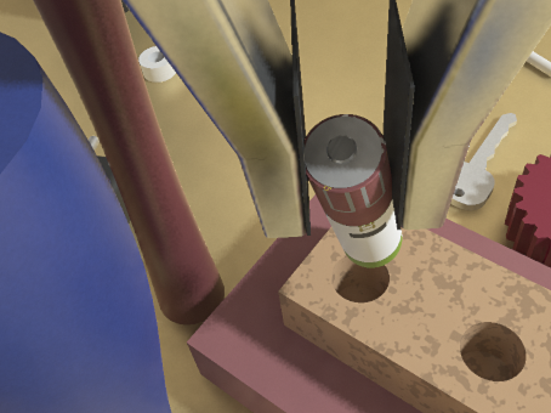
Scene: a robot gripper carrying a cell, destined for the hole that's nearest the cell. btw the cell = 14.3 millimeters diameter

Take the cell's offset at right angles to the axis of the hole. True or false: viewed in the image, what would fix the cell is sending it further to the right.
False
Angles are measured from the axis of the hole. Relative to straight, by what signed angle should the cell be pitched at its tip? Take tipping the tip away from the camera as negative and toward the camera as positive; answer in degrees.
+19°
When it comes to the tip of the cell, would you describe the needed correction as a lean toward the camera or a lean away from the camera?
Toward
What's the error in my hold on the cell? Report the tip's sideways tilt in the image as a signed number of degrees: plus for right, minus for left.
6°
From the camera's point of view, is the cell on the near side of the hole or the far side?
The near side.
